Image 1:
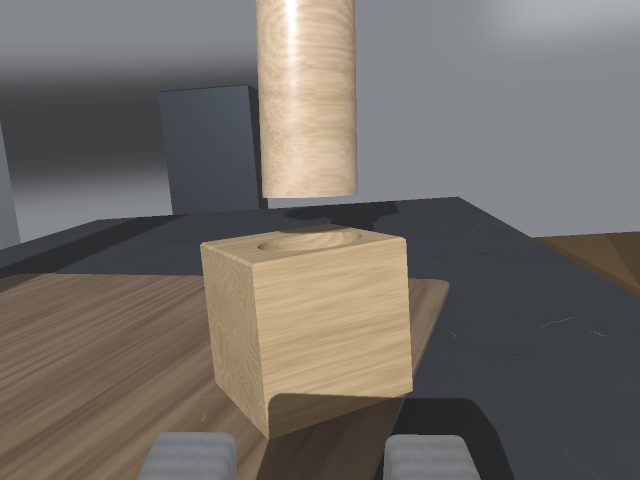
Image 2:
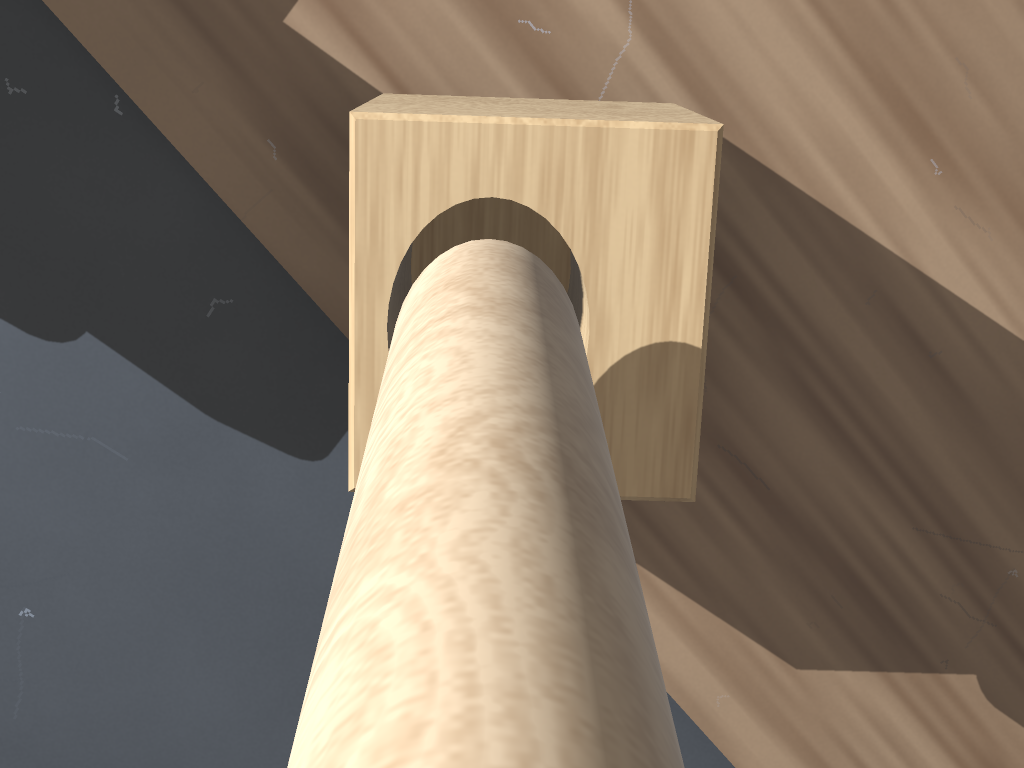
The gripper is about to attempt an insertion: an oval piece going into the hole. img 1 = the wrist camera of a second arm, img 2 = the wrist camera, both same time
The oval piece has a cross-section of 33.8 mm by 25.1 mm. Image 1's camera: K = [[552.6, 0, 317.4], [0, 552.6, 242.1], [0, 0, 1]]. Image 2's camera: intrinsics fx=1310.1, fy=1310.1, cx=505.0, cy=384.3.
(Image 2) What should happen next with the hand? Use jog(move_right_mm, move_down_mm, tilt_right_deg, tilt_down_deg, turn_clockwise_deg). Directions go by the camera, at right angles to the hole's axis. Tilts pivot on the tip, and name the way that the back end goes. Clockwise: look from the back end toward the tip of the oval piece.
jog(0.0, -1.4, 0, -3, 1)

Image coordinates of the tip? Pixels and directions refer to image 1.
(310, 195)

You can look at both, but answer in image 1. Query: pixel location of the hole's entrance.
(310, 241)

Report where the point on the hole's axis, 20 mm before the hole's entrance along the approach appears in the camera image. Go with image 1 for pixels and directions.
(306, 182)

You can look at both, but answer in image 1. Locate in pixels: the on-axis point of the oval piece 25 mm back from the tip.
(309, 119)

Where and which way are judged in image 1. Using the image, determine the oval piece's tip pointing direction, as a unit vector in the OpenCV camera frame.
[0.02, 0.99, 0.14]

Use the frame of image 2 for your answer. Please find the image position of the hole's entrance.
(488, 329)

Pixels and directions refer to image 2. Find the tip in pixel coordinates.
(487, 366)

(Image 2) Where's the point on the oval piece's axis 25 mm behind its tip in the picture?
(486, 434)

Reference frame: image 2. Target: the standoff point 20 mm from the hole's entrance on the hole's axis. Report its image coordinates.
(486, 364)

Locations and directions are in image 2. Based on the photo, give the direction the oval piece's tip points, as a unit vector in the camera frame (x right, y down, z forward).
[-0.01, -0.32, 0.95]

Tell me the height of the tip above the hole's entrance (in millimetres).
15.5

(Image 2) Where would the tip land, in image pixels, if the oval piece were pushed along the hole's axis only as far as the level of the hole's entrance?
(488, 339)

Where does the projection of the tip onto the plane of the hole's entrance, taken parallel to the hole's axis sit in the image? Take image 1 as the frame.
(314, 240)

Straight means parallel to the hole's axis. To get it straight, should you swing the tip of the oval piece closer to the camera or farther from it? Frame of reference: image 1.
farther

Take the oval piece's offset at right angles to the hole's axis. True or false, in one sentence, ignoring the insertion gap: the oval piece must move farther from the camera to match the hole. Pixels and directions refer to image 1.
False, it must not move farther from the camera.

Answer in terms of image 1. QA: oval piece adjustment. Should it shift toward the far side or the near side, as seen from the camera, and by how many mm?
Near side, 0.7 mm
